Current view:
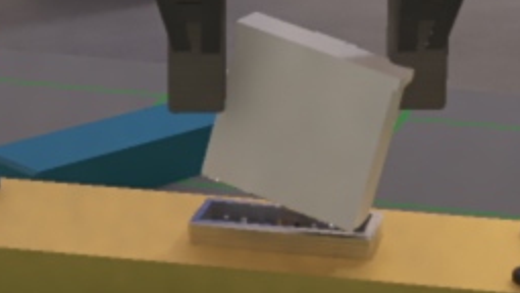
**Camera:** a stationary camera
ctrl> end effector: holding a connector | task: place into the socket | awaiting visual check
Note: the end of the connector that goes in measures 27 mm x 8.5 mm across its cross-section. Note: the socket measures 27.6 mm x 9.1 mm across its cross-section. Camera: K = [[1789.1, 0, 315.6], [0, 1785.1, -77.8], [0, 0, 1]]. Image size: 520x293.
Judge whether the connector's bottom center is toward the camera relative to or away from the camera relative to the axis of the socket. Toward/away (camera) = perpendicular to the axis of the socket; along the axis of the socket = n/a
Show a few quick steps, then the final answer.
Bottom at x=284, y=197, socket at x=286, y=216
Gap along the axis ≈ 4.6 mm
Pushed straight in, it lands at x=283, y=223
Its miss has a component of 7.1 px toward the camera
Scale that way ≈ 2.15 px/mm
Offset = 7.1 / 2.15 = 3.3 mm
Answer: toward

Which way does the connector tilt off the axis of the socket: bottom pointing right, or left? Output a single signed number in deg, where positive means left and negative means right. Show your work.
Bottom at x=284, y=197
20 mm back along its center line: x=315, y=84
If it were straight, that would be at x=285, y=79
The difference has a component of 29.5 px right
At about 6.19 px/mm, that's 29.5 / 6.19 = 4.8 mm
Its back end leans asin(4.8 / 20) = 14° that way, so its bottom points left
Answer: 14

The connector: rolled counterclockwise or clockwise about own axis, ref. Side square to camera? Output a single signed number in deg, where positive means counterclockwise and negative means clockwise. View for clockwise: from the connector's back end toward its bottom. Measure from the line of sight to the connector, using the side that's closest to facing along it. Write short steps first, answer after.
Across its bottom, its midline runs from x=210, y=168 to x=359, y=226
Square to the camera, that would run from x=204, y=175 to x=363, y=219
So it's rolled about 15° clockwise
Answer: -15

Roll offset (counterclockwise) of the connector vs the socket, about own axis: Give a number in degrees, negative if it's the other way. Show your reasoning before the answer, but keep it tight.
Across its bottom, its midline runs from x=210, y=168 to x=359, y=226
Matched to the socket, that would run from x=206, y=172 to x=362, y=222
So it's rolled about 9° clockwise
Answer: -9

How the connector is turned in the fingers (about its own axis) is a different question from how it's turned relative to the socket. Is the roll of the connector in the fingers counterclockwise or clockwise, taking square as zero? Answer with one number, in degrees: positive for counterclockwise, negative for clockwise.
-25

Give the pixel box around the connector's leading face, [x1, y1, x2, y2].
[200, 162, 367, 233]

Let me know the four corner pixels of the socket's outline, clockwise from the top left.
x=212, y=200, x=372, y=214, x=363, y=233, x=198, y=219

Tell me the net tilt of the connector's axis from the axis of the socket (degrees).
14
